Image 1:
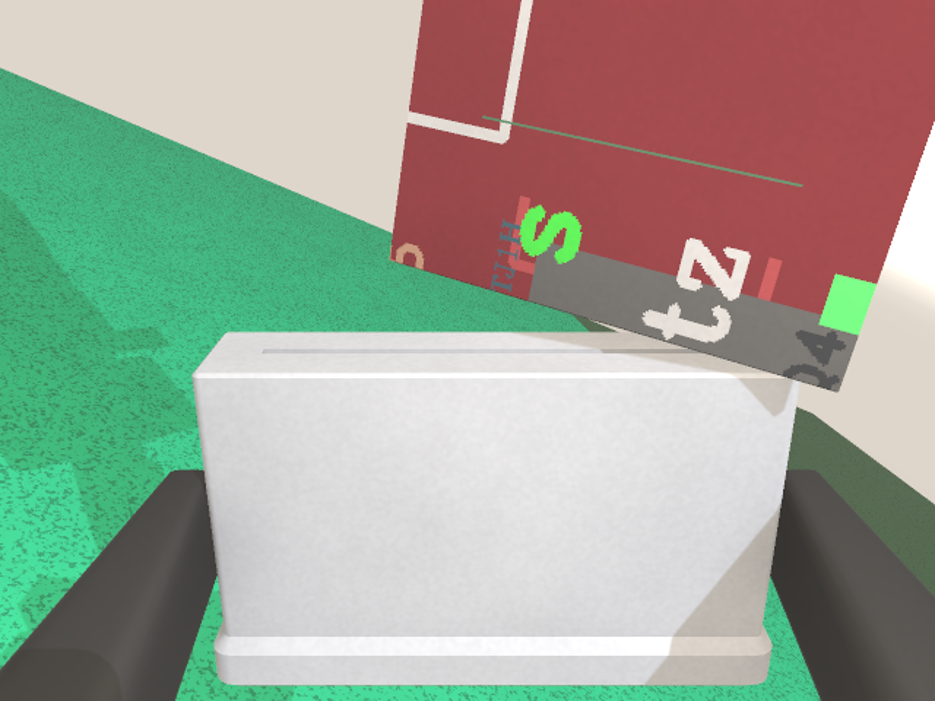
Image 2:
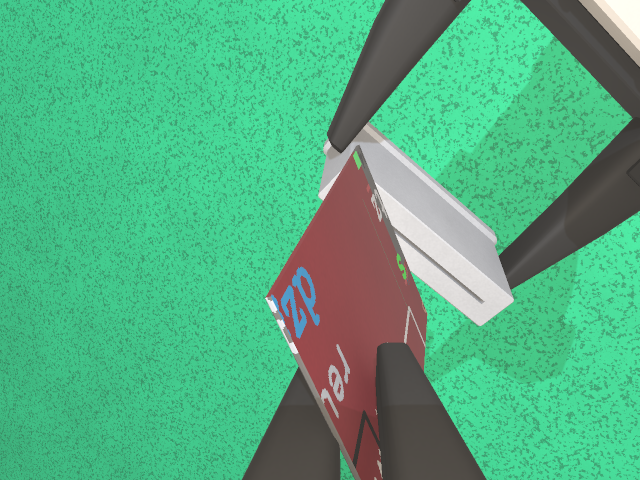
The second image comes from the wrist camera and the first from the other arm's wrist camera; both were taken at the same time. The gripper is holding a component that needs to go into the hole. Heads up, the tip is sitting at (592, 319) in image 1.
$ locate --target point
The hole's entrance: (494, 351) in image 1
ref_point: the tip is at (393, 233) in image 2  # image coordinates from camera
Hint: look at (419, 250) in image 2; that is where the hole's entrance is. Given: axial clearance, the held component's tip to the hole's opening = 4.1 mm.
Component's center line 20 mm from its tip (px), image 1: (632, 144)
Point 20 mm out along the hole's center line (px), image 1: (496, 179)
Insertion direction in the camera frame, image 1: [0.00, 0.93, 0.36]
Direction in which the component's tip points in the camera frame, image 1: [-0.16, 0.92, 0.36]
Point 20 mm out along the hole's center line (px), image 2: (424, 289)
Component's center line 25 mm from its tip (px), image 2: (384, 272)
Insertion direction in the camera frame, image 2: [0.09, -0.49, 0.87]
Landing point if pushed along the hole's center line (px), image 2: (393, 226)
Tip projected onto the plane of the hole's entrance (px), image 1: (590, 353)
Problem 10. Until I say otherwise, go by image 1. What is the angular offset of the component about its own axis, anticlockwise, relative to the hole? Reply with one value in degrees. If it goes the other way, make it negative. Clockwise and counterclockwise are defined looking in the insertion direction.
-25
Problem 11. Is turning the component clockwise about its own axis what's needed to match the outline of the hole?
No
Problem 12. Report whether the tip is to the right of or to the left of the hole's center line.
Right
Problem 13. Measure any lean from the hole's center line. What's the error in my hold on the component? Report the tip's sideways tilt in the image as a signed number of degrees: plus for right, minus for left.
-9°
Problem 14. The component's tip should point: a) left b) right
b
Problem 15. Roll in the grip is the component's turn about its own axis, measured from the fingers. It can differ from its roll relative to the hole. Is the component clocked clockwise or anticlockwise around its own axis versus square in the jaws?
Anticlockwise
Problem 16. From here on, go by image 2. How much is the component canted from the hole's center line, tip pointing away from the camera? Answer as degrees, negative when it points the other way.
7
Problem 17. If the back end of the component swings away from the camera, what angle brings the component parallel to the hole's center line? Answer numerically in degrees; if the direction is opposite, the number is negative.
7
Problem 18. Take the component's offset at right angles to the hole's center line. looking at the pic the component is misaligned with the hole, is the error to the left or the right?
to the left
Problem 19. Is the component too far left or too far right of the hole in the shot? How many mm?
Left, 6.9 mm
